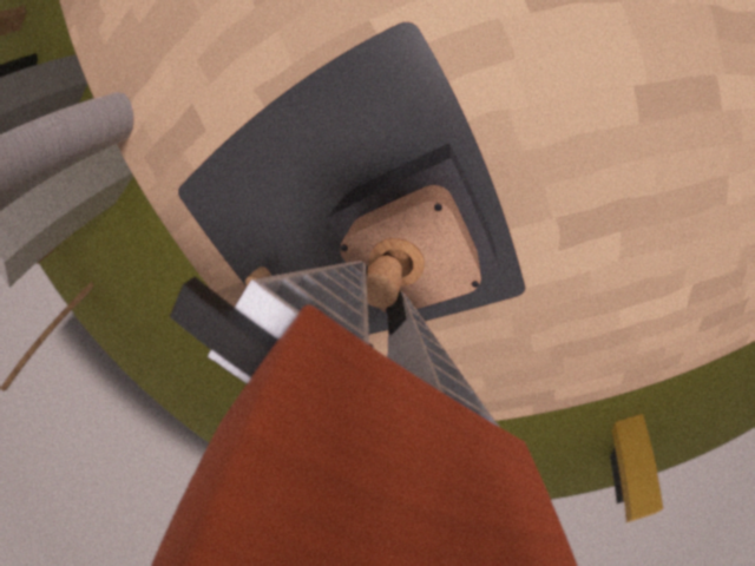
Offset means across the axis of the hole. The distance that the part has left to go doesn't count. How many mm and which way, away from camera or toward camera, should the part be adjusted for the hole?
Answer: 2.2 mm away from the camera.
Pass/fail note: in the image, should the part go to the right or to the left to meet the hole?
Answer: To the right
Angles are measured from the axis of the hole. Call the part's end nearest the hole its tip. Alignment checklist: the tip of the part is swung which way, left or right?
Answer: right
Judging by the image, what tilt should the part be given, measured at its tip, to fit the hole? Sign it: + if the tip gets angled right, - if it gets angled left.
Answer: -5°
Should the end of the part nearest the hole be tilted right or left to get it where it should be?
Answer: left
